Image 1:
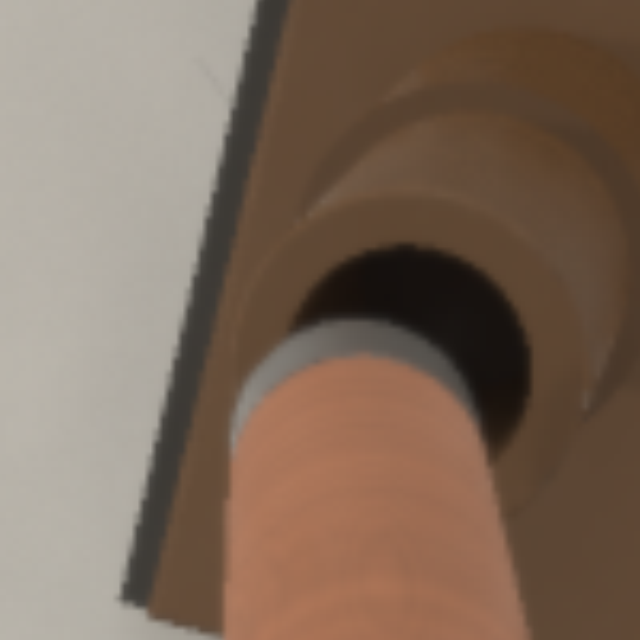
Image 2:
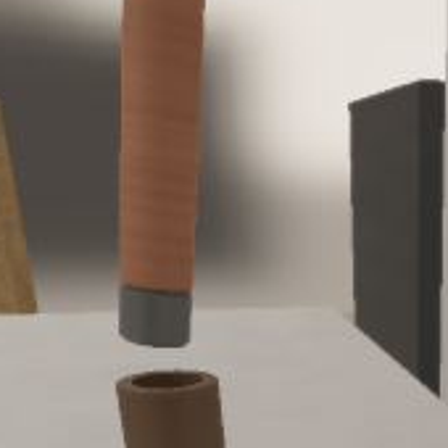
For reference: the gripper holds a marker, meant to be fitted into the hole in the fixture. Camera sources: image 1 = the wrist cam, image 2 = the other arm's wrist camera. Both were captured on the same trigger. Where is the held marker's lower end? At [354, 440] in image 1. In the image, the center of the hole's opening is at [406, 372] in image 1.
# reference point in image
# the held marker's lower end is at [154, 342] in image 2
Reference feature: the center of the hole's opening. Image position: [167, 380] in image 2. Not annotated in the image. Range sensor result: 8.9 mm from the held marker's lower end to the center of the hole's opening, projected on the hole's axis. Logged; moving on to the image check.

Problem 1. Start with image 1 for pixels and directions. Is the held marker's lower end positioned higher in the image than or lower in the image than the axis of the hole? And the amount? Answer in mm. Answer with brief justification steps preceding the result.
Leading end at [354, 440], hole at [406, 372]
Gap along the axis ≈ 8.9 mm
Pushed straight in, it lands at [373, 411]
Its miss has a component of 40.6 px toward the bottom of the picture
Scale that way ≈ 16.7 px/mm
Offset = 40.6 / 16.7 = 2.4 mm
=> lower, 2.4 mm
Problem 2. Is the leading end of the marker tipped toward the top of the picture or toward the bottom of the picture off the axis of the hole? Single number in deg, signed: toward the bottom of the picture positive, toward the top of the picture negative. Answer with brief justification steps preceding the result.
Leading end at [354, 440]
30 mm back along its center line: [366, 567]
If it were straight, that would be at [278, 554]
The difference has a component of 11.3 px toward the bottom of the picture
At about 19.35 px/mm, that's 11.3 / 19.35 = 0.6 mm
Its back end leans asin(0.6 / 30) = 1° that way, so its leading end points toward the top of the picture
=> -1
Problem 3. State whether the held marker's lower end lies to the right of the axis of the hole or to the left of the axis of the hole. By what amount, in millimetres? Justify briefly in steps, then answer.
Leading end at [354, 440], hole at [406, 372]
Gap along the axis ≈ 8.9 mm
Pushed straight in, it lands at [373, 411]
Its miss has a component of 32.6 px to the left
Scale that way ≈ 16.55 px/mm
Offset = 32.6 / 16.55 = 2.0 mm
=> left, 2.0 mm
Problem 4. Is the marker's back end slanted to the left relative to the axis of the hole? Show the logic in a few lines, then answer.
Leading end at [354, 440]
30 mm back along its center line: [366, 567]
If it were straight, that would be at [278, 554]
The difference has a component of 88.0 px to the right
At about 19.44 px/mm, that's 88.0 / 19.44 = 4.5 mm
Its back end leans asin(4.5 / 30) = 9° that way, so its leading end points to the left
=> no
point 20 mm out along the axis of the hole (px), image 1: [364, 436]
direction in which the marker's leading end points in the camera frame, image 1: [0.00, -0.39, 0.92]
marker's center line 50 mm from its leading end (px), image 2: [162, 74]
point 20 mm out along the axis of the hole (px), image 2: [155, 285]
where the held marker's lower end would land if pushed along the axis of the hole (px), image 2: [160, 383]
